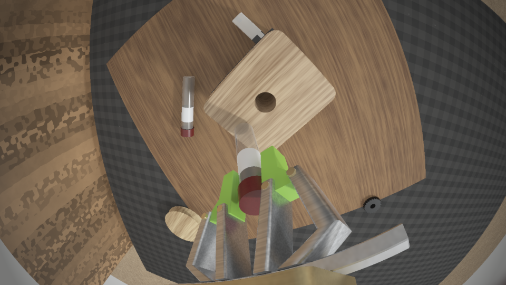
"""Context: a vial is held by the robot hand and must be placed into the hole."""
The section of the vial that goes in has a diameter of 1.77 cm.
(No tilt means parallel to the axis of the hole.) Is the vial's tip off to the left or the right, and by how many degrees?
The left, 9°
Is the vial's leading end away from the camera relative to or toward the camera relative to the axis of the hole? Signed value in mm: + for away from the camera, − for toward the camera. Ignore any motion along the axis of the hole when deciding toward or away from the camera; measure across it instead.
27.3
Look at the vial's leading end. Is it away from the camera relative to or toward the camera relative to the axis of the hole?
away
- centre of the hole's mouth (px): (265, 102)
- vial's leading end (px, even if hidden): (243, 130)
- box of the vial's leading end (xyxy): [235, 123, 252, 138]
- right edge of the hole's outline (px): (276, 103)
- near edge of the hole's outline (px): (266, 92)
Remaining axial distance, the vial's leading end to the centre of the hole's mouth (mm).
Unclear at this size: probably 0 to 17 mm. A closer look would settle it.
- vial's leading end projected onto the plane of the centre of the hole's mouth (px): (243, 128)
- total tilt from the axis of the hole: 9°
